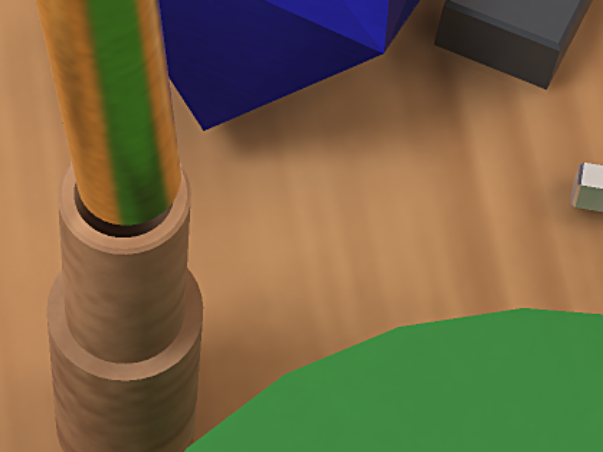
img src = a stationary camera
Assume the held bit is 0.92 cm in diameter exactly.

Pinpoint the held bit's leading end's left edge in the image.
(88, 185)
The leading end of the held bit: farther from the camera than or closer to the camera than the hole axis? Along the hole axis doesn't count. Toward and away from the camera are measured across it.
Closer
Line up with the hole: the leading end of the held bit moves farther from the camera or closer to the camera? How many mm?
Farther, 10 mm
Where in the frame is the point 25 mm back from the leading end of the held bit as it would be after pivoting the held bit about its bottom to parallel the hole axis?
(129, 23)
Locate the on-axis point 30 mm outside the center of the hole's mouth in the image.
(123, 20)
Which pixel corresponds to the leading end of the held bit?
(129, 183)
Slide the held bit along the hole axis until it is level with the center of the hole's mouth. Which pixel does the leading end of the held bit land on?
(129, 283)
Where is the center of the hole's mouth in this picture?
(124, 193)
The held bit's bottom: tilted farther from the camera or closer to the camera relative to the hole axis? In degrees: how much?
Farther, 1°
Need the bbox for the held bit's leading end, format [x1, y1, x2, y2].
[88, 147, 171, 220]
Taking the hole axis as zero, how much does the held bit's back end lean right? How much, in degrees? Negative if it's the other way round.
-5
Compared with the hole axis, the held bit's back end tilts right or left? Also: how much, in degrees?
Left, 5°
